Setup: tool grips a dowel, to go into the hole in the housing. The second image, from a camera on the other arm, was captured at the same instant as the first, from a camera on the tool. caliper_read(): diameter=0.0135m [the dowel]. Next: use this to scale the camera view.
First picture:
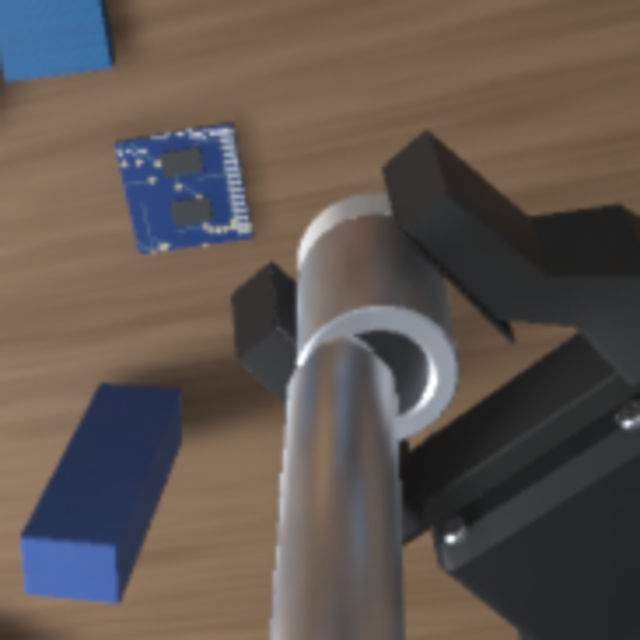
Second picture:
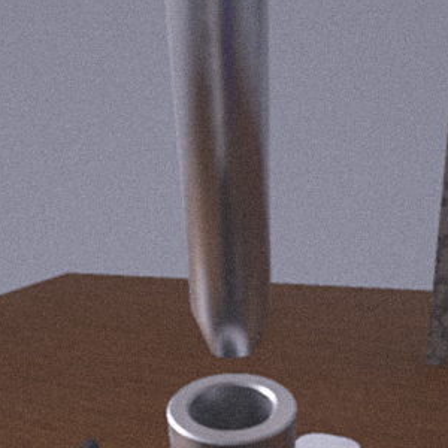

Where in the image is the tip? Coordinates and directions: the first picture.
(342, 361)
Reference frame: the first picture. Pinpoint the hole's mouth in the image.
(377, 379)
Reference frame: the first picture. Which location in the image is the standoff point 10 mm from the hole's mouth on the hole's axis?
(380, 418)
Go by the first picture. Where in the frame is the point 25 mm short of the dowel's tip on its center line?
(340, 468)
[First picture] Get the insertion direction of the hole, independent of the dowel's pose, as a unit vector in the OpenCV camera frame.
[0.09, -0.65, 0.76]
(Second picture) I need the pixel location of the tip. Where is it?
(232, 348)
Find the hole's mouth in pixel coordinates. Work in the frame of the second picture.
(231, 404)
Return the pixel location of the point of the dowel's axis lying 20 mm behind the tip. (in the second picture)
(227, 234)
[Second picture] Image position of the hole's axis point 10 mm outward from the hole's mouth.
(229, 353)
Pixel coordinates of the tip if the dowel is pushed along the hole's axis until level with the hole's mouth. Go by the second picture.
(234, 379)
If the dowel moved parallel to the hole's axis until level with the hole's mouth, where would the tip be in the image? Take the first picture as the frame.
(341, 336)
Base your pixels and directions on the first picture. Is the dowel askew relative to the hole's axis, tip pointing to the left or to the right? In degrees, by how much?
right, 1°
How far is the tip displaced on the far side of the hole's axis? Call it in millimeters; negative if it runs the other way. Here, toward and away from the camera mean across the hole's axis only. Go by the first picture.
-7.1
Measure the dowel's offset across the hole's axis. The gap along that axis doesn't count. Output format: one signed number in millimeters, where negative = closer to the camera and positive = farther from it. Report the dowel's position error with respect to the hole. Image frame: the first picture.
-7.1
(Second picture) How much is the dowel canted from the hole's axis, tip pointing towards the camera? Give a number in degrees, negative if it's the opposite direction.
1
